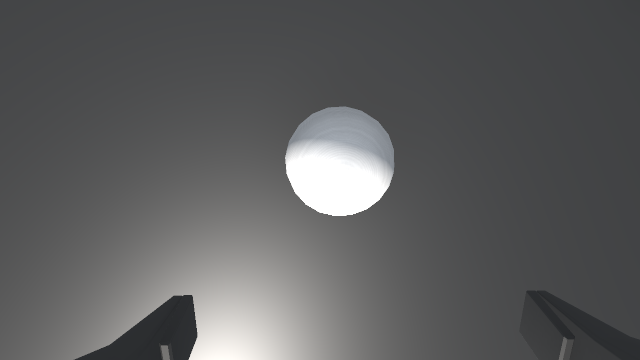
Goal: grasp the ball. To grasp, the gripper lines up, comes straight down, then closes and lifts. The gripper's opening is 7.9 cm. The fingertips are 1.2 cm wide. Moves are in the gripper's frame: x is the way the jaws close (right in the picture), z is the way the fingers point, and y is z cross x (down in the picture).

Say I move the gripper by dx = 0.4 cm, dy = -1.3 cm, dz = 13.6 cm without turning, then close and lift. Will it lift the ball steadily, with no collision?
No

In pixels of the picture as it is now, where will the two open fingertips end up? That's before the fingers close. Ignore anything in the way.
(268, 134) and (415, 133)

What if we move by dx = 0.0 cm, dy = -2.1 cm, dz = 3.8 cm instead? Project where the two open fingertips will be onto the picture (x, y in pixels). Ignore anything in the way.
(221, 182) and (475, 179)

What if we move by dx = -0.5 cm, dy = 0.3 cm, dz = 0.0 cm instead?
(174, 324) and (498, 320)
